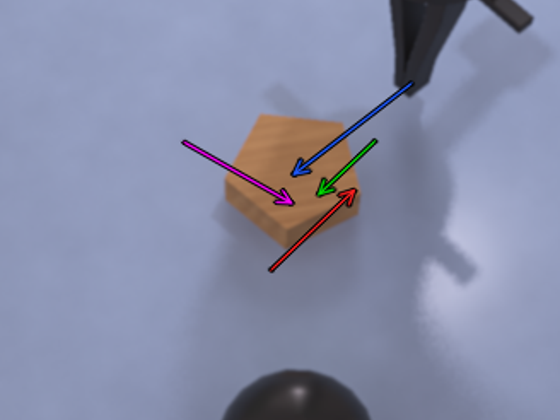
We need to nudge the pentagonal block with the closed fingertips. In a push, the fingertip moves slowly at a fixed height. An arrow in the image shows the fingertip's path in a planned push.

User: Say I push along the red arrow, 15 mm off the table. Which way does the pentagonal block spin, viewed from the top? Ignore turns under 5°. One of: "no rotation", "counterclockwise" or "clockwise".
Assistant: counterclockwise
